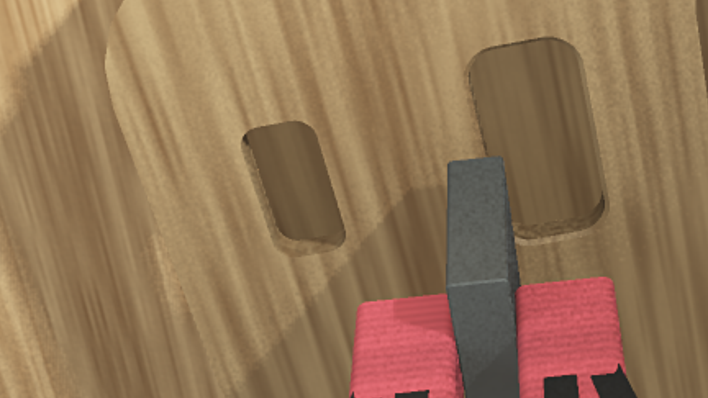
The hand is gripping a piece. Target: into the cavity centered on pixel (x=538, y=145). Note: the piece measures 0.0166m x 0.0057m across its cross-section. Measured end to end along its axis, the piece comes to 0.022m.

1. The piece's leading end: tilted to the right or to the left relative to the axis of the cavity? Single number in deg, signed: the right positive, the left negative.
0

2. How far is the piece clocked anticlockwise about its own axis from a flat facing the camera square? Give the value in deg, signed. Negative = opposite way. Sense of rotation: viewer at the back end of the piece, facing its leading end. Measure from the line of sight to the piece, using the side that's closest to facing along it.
6

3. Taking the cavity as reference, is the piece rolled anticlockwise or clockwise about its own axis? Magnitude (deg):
5 degrees clockwise

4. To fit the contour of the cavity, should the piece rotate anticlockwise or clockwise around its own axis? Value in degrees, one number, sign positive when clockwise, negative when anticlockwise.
-5

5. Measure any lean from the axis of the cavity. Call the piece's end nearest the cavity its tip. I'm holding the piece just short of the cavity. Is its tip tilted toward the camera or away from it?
Toward the camera.

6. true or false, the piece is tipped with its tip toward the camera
true

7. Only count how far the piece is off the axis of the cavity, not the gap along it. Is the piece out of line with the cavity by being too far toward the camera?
No

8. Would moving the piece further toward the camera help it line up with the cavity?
Yes
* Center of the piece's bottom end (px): [485, 225]
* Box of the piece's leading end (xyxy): [447, 154, 521, 291]
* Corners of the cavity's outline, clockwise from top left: [462, 57], [573, 36], [609, 227], [506, 246]
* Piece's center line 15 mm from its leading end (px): [487, 311]
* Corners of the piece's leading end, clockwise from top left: [447, 160], [502, 154], [521, 285], [468, 291]
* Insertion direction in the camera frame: [-0.07, -0.54, 0.84]
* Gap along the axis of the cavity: 2.8 mm
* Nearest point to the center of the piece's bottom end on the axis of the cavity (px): [539, 157]
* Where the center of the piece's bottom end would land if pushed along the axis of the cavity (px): [485, 212]
